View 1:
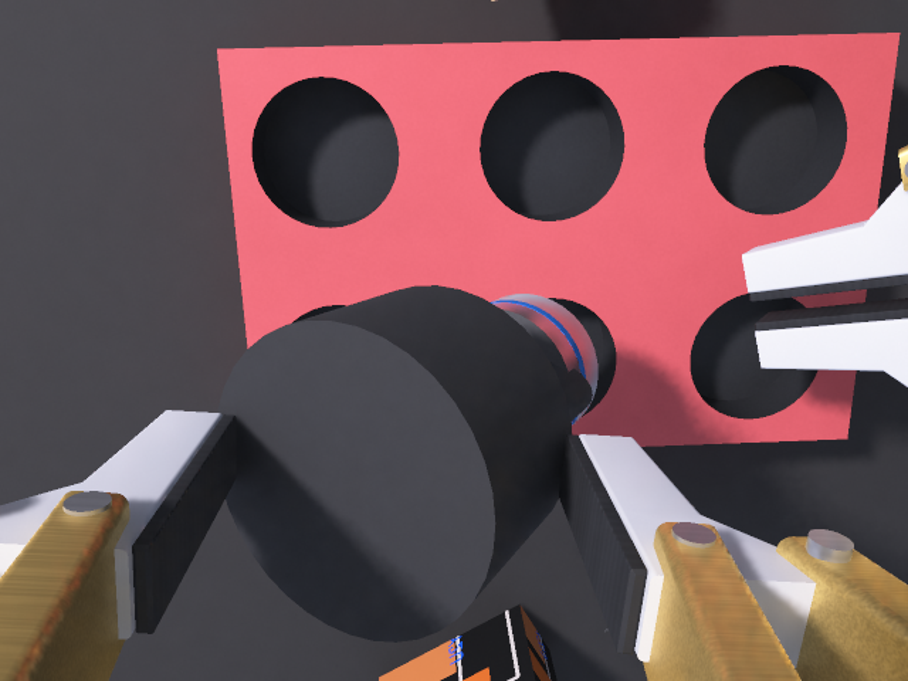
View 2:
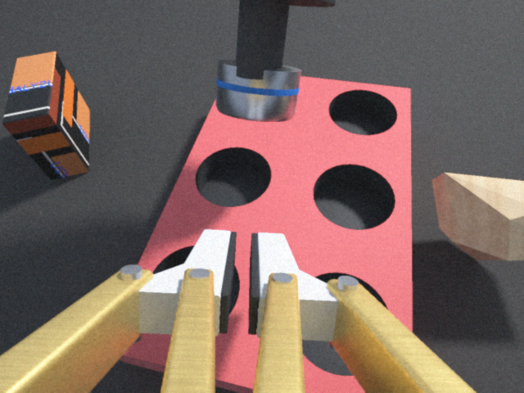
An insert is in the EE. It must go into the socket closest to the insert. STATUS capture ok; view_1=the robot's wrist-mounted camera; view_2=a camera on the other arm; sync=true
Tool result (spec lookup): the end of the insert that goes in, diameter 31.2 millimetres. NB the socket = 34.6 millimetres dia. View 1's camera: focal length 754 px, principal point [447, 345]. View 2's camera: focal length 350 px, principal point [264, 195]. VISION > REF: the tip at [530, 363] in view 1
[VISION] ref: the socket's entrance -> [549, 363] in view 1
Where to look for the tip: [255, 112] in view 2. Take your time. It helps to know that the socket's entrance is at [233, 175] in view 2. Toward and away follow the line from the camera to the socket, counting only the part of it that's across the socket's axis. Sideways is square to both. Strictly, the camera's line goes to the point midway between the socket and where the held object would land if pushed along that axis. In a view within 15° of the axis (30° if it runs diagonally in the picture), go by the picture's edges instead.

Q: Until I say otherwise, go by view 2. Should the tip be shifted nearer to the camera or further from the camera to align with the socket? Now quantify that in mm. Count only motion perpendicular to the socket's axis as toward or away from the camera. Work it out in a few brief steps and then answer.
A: View 2: tip at [255, 112], socket at [233, 175]
View 1: tip at [530, 363], socket at [549, 363]
Let g be the gap along the axis, d the offset away from view 2's camera, and s the offset to the right in view 2
s ≈ 12.4 mm
In view 2 it looks 22.8 mm out along the axis: 0.63 g + 0.77 d - 0.05 s = 22.8
In view 1 it looks -3.7 mm across the axis (right is positive): -0.99 d + 0.13 s = -3.7
Solving: g = 30.6 mm, d = 5.4 mm
Final answer: nearer, 5.4 mm
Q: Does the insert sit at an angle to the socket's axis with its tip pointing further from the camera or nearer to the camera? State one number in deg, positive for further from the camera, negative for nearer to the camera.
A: -29
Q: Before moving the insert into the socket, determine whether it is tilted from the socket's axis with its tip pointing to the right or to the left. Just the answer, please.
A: left
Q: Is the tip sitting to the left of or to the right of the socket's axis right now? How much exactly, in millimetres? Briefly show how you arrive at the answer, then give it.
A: Tip at [255, 112], socket at [233, 175]
Gap along the axis ≈ 30.4 mm
Pushed straight in, it lands at [259, 163]
Its miss has a component of 27.1 px to the right
Scale that way ≈ 2.19 px/mm
Offset = 27.1 / 2.19 = 12.4 mm
Final answer: right, 12.4 mm
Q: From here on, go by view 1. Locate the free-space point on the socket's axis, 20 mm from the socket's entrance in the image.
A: [563, 389]
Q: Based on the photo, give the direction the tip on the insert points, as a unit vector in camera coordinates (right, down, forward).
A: [0.48, -0.23, 0.85]
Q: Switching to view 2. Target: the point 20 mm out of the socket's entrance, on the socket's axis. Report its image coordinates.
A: [228, 144]
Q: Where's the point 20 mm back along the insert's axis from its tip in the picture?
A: [260, 58]
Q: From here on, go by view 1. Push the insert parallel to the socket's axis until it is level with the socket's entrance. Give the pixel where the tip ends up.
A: [513, 328]
